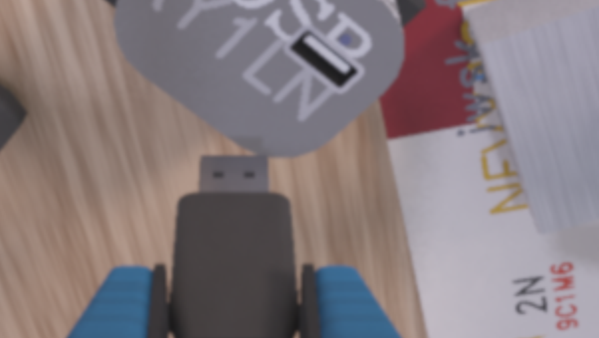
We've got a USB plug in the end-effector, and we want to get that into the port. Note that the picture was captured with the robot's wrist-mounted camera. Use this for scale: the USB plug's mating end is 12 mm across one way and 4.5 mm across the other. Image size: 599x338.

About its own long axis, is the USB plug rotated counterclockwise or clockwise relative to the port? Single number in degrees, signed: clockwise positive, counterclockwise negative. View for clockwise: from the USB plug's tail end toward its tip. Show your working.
Across its tip, its midline runs from x=199, y=164 to x=267, y=164
Matched to the port, that would run from x=207, y=147 to x=259, y=181
So it's rolled about 40° counterclockwise
Final answer: -40

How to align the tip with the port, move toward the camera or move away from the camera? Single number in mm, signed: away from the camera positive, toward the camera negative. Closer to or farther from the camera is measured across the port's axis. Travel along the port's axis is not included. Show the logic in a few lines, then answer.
Tip at x=233, y=164, port at x=324, y=59
Gap along the axis ≈ 9.9 mm
Pushed straight in, it lands at x=236, y=134
Its miss has a component of 75.7 px away from the camera
Scale that way ≈ 4.76 px/mm
Offset = 75.7 / 4.76 = 15.9 mm
Final answer: -15.9

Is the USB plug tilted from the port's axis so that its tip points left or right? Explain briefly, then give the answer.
Tip at x=233, y=164
30 mm back along its center line: x=233, y=288
If it were straight, that would be at x=223, y=279
The difference has a component of 9.9 px right
At about 6.69 px/mm, that's 9.9 / 6.69 = 1.5 mm
Its tail end leans asin(1.5 / 30) = 3° that way, so its tip points left
Final answer: Left

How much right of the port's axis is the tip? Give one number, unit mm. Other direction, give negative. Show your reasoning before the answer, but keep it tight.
Tip at x=233, y=164, port at x=324, y=59
Gap along the axis ≈ 9.9 mm
Pushed straight in, it lands at x=236, y=134
Its miss has a component of 86.4 px left
Scale that way ≈ 5.53 px/mm
Offset = 86.4 / 5.53 = 15.6 mm
Final answer: -15.6

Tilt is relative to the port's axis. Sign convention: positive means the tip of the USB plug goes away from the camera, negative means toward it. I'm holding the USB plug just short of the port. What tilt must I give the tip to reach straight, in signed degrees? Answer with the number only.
4
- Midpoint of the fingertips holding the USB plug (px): x=233, y=294
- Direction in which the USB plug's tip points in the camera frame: [0.00, -0.59, 0.81]
